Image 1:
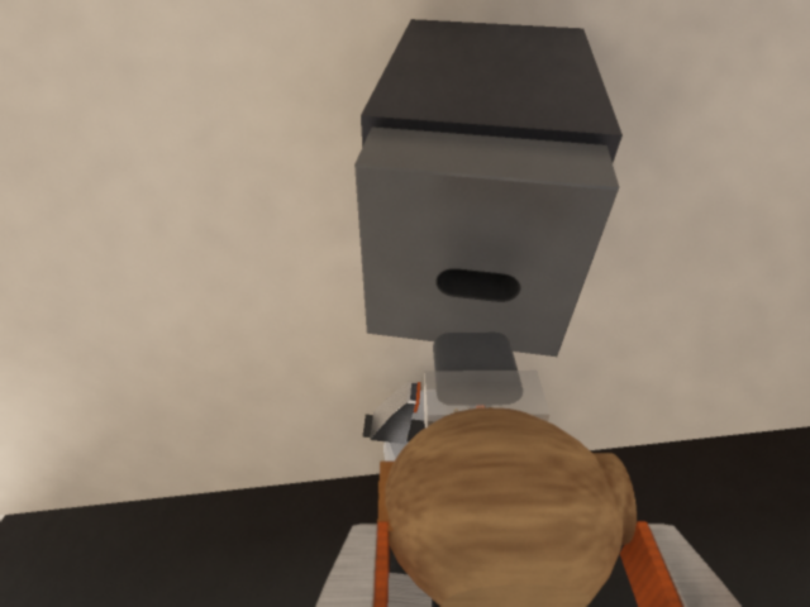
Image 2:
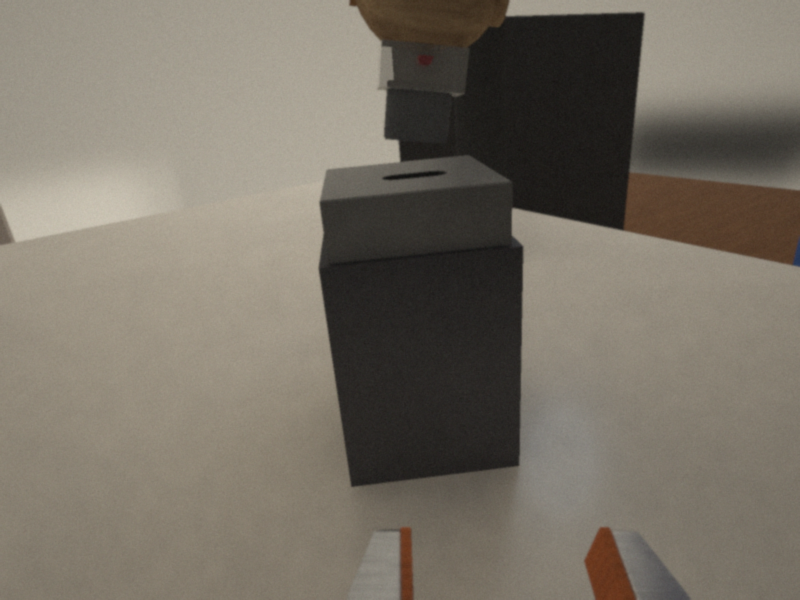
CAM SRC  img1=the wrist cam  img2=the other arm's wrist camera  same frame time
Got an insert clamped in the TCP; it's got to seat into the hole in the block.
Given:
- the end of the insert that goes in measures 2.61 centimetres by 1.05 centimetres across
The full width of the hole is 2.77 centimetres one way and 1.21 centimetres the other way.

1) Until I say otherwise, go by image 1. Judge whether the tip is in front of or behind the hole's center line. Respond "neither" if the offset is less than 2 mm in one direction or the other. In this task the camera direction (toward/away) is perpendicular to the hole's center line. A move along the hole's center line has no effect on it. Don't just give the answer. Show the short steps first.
Image 1: tip at (471, 343), hole at (477, 285)
Image 2: tip at (415, 141), hole at (414, 175)
Let g be the gap along the axis, d the offset away from image 1's camera, and s the offset to the right in image 1
s ≈ -0.7 mm
In image 1 it looks 19.5 mm out along the axis: 0.67 g + 0.74 d = 19.5
In image 2 it looks 13.3 mm out along the axis: 0.98 g - 0.18 d + 0.03 s = 13.3
Solving: g = 15.8 mm, d = 12.0 mm
=> Behind

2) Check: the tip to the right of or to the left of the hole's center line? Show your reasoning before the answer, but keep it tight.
Tip at (471, 343), hole at (477, 285)
Gap along the axis ≈ 15.8 mm
Pushed straight in, it lands at (473, 310)
Its miss has a component of 2.1 px to the left
Scale that way ≈ 2.88 px/mm
Offset = 2.1 / 2.88 = 0.7 mm
=> Left

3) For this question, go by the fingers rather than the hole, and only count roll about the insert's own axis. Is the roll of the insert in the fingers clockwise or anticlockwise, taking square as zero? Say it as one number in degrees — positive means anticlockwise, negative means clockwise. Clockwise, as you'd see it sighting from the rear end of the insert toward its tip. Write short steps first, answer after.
Across its tip, its midline runs from (434, 343) to (507, 343)
Square in the fingers, that would run from (434, 343) to (507, 343)
So it's rolled about 0°
=> 0

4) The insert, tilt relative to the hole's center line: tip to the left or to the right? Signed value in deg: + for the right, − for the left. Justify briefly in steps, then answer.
Tip at (471, 343)
50 mm back along its center line: (494, 478)
If it were straight, that would be at (460, 486)
The difference has a component of 33.3 px to the right
At about 3.91 px/mm, that's 33.3 / 3.91 = 8.5 mm
Its rear end leans asin(8.5 / 50) = 10° that way, so its tip points to the left
=> -10

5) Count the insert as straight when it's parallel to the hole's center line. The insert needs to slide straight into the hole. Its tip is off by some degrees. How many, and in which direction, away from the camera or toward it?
6 degrees, away from the camera.

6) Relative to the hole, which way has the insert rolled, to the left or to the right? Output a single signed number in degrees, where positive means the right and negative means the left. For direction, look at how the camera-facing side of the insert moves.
-1
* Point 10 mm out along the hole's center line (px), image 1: (476, 306)
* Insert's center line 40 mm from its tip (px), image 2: (424, 33)
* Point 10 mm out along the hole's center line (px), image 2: (412, 152)
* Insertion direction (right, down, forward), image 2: [0.08, 0.92, 0.39]
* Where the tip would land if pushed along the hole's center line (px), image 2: (417, 180)

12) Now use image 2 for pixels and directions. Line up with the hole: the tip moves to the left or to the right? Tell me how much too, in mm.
Left, 1.4 mm

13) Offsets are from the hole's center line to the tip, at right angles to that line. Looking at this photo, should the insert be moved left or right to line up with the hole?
It should be moved left.
